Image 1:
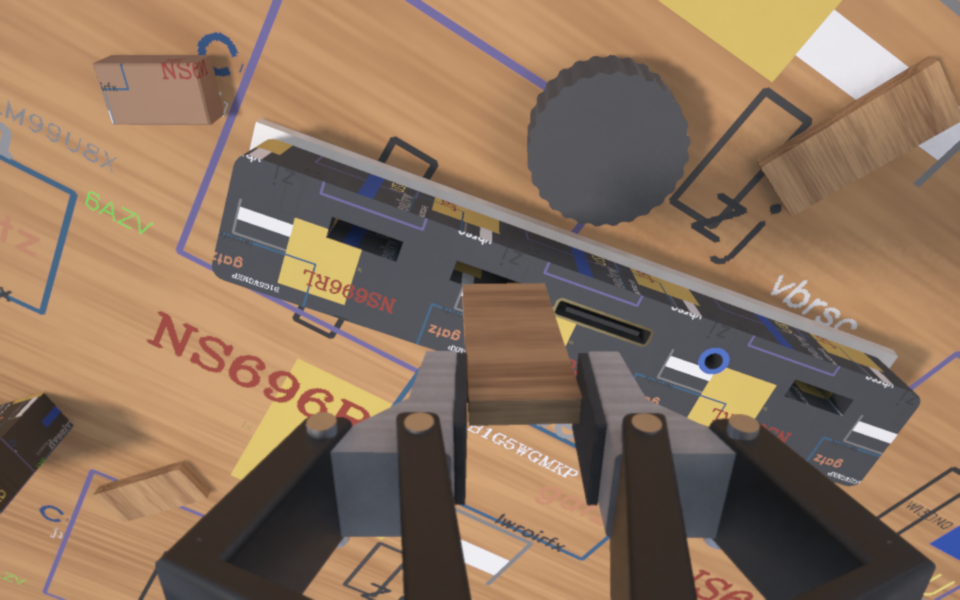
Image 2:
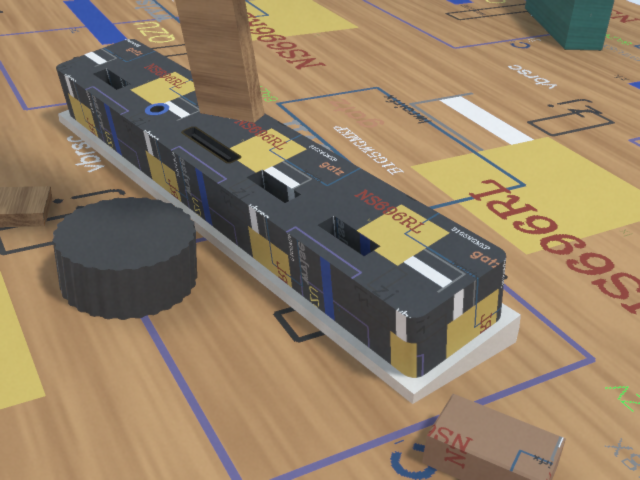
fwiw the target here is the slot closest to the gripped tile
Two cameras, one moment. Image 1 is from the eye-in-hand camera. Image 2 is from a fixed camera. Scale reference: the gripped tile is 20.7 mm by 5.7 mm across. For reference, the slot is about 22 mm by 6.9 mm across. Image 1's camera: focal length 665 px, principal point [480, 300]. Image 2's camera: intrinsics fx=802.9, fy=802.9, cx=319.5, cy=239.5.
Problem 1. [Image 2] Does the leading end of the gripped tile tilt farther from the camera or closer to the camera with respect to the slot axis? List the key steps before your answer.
Leading end at [232, 114]
30 mm back along its center line: [213, 20]
If it were straight, that would be at [217, 21]
The difference has a component of 2.2 px farther from the camera
At about 1.37 px/mm, that's 2.2 / 1.37 = 1.6 mm
Its rear end leans asin(1.6 / 30) = 3° that way, so its leading end points closer to the camera
Answer: Closer
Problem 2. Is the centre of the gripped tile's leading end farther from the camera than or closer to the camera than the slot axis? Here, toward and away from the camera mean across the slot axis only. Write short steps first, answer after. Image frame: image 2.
Image 2: leading end at [232, 114], slot at [273, 185]
Image 1: leading end at [503, 293], slot at [486, 282]
Let g be the gap along the axis, d the offset away from image 2's camera, and s the offset to the right in image 2
s ≈ -9.8 mm
In image 2 it looks 23.5 mm out along the axis: 0.83 g + 0.56 d + 0.01 s = 23.5
In image 1 it looks 4.2 mm across the axis (right is positive): 0.62 d - 0.79 s = 4.2
Solving: g = 32.3 mm, d = -5.7 mm
Answer: Closer
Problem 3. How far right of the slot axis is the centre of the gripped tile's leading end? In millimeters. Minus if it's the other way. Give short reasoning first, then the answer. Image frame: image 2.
Leading end at [232, 114], slot at [273, 185]
Gap along the axis ≈ 32.3 mm
Pushed straight in, it lands at [245, 199]
Its miss has a component of 29.2 px left
Scale that way ≈ 2.98 px/mm
Offset = 29.2 / 2.98 = 9.8 mm
Answer: -9.8
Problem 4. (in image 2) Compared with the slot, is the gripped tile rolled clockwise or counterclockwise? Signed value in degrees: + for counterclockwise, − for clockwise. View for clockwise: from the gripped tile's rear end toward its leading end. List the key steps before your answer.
Across its leading end, its midline runs from [205, 109] to [259, 118]
Matched to the slot, that would run from [213, 104] to [251, 123]
So it's rolled about 20° counterclockwise
Answer: +20
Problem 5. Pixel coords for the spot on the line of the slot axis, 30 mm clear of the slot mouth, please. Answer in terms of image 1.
[486, 326]
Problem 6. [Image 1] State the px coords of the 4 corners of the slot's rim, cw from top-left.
[456, 260], [524, 284], [516, 303], [449, 280]
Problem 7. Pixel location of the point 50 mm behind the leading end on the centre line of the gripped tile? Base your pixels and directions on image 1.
[524, 407]
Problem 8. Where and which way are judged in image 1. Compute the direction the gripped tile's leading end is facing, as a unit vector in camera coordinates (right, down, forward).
[-0.05, -0.43, 0.90]
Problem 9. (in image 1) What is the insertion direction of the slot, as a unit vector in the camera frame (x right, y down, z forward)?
[0.01, -0.41, 0.91]
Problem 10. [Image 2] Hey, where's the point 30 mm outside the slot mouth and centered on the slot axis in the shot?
[262, 107]
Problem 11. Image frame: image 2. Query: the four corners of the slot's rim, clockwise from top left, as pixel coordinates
[246, 177], [262, 169], [301, 194], [284, 203]
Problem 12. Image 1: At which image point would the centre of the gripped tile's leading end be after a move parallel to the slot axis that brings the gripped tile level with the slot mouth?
[501, 249]
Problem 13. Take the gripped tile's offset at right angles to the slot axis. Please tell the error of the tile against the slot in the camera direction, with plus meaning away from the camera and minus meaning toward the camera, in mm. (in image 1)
-10.4 mm
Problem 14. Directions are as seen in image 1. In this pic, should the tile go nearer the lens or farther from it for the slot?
Farther
